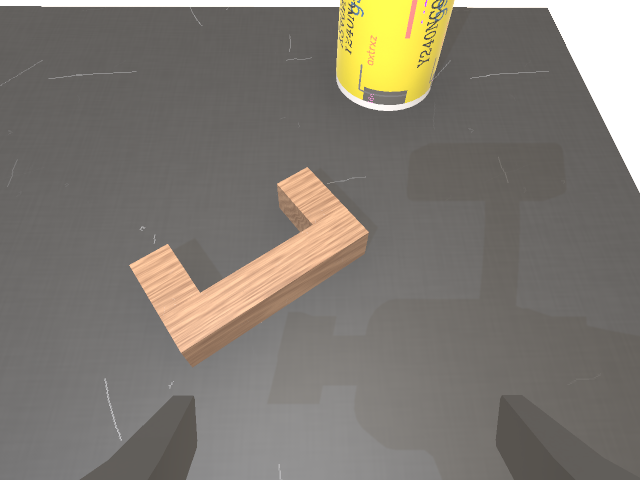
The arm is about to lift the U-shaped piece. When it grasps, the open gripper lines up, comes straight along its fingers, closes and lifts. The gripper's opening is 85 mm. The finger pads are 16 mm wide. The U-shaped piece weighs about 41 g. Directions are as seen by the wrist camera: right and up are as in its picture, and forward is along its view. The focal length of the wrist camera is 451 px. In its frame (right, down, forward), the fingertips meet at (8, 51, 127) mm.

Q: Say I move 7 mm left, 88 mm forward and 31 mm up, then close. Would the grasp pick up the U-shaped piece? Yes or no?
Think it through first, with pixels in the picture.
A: Open fingertips: (231, 281) and (409, 281)
Their height above the table: 12 mm
Way in: a finger hits the U-shaped piece at (223, 313).
Answer: No
